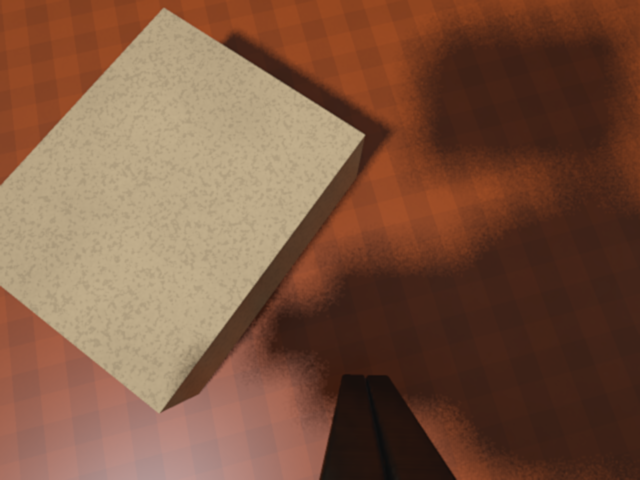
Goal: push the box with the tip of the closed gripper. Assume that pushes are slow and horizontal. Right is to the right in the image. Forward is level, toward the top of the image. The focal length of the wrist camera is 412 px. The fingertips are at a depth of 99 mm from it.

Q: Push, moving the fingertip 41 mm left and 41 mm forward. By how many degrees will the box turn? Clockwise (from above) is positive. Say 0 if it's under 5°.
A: 0

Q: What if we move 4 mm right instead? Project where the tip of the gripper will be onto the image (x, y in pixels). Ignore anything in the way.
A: (382, 390)

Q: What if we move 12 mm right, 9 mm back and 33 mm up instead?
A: (461, 475)
